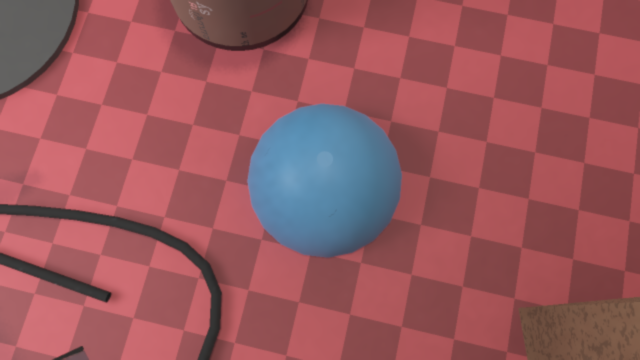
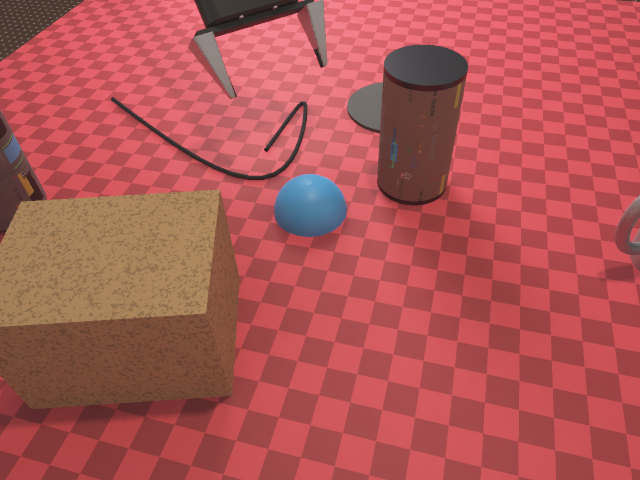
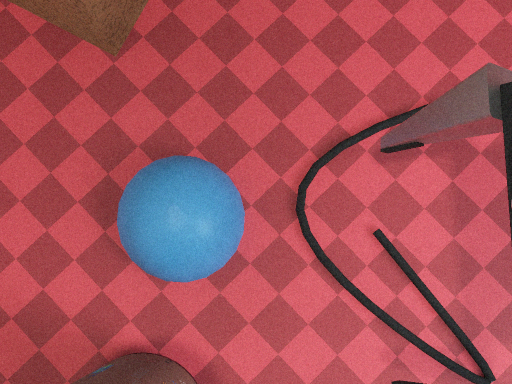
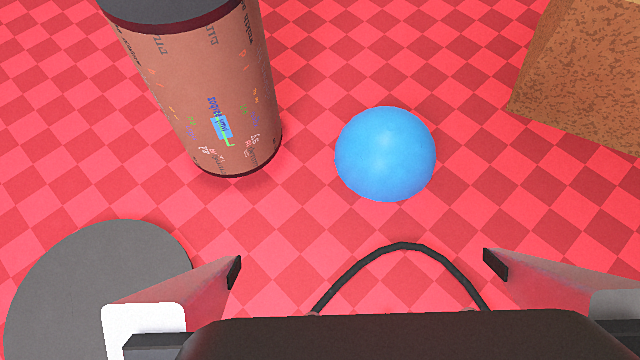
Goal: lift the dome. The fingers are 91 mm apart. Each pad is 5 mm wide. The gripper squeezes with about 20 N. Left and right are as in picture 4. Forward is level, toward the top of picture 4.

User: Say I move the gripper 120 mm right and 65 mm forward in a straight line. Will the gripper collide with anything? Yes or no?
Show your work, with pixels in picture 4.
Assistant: Path of the gripper's tip: (361, 257) to (620, 115)
Height above the table: 79 mm to 79 mm
Nothing is in the way.
Answer: No
